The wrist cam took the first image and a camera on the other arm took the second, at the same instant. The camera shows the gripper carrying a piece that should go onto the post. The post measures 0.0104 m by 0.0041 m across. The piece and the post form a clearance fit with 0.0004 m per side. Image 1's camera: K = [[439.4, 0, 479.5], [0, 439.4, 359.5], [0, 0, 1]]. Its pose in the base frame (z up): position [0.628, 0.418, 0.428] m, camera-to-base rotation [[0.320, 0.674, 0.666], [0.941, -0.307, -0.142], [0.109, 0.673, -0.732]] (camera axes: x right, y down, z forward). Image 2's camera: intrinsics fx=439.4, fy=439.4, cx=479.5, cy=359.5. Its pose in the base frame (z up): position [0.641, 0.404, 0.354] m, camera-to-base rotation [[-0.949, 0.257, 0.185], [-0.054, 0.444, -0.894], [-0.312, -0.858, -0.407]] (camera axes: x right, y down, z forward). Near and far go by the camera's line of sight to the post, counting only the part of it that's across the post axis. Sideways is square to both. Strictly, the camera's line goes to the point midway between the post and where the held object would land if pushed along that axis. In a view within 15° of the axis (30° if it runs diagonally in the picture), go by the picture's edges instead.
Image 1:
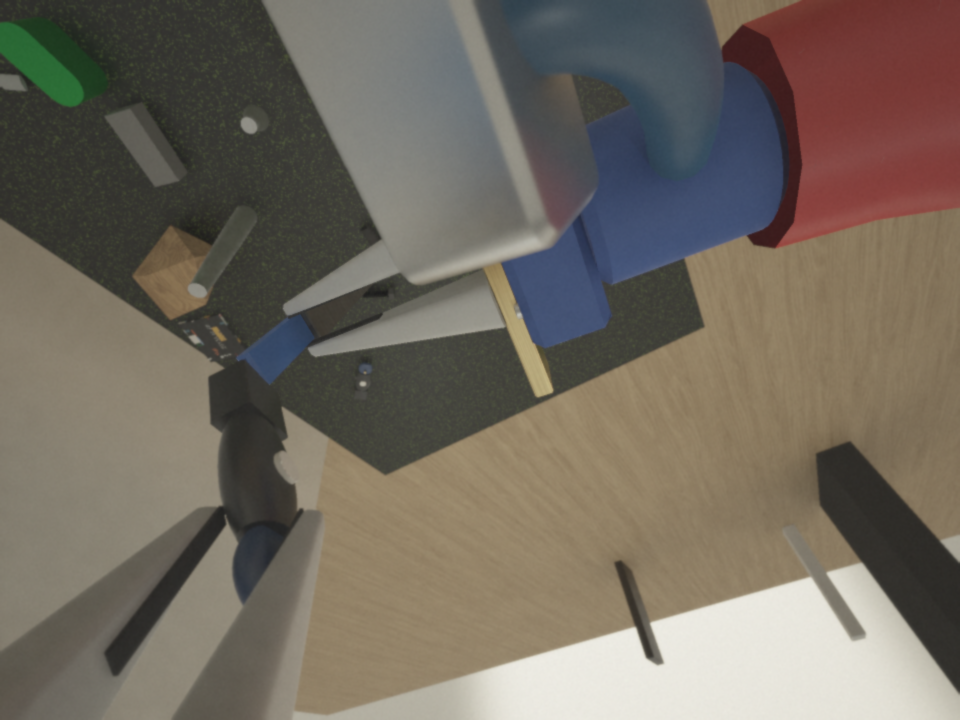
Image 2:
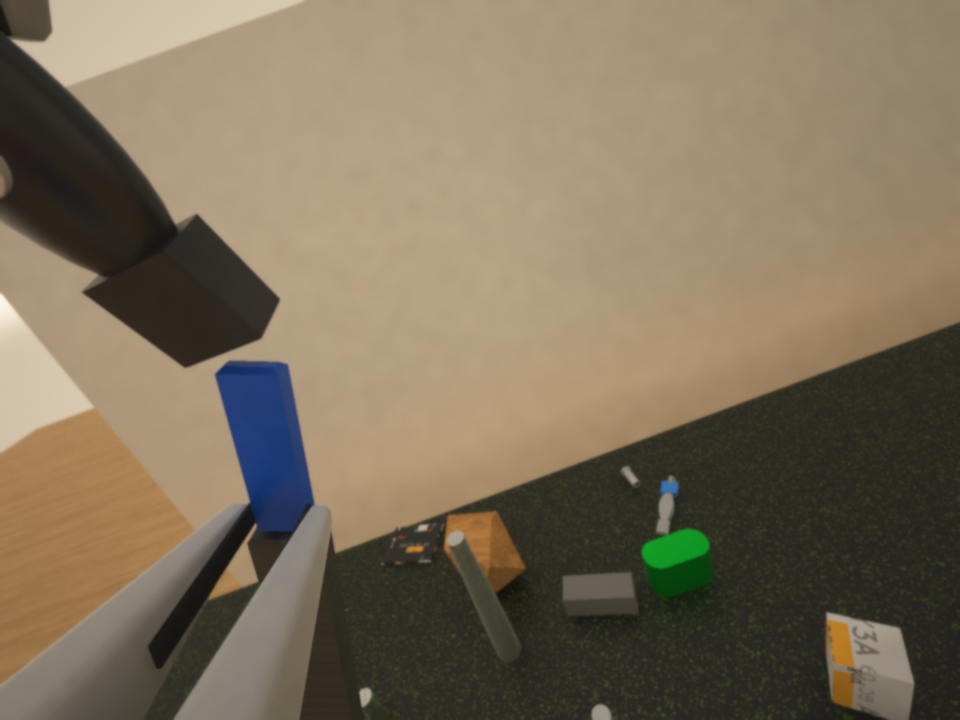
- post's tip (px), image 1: (251, 372)
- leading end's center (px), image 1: (245, 386)
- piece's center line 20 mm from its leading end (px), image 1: (252, 440)
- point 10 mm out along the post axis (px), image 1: (232, 389)
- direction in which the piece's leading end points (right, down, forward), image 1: [-0.45, -0.60, 0.67]
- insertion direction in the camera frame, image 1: [0.01, -0.41, 0.91]
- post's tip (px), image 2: (251, 363)
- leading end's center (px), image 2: (234, 333)
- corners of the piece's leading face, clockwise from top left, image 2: (210, 328), (282, 298), (262, 339), (184, 370)
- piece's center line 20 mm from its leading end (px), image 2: (116, 231)
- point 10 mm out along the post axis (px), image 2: (237, 306)
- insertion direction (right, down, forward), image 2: [-0.03, 0.89, 0.45]
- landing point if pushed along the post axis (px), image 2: (241, 363)
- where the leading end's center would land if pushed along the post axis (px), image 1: (254, 377)

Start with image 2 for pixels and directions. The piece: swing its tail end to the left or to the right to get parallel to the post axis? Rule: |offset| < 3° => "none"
right

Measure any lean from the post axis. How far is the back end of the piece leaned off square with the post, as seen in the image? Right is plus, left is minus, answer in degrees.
-31.7°

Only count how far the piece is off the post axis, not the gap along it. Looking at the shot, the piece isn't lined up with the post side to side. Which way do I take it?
Right

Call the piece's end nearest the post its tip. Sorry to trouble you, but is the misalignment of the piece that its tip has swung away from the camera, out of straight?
Yes

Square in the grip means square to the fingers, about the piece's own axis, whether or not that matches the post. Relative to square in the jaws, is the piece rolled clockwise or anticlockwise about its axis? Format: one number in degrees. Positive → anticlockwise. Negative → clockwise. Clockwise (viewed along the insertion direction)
18.8

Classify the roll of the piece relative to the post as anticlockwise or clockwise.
clockwise

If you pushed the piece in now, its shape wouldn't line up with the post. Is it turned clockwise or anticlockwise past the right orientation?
It's turned clockwise past it.
